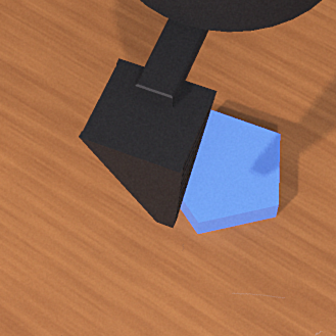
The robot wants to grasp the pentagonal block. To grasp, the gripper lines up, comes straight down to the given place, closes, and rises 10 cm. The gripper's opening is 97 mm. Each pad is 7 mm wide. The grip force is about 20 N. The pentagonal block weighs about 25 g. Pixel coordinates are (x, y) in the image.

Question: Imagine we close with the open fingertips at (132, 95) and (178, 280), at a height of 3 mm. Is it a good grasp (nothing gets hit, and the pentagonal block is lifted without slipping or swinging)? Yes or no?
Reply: No
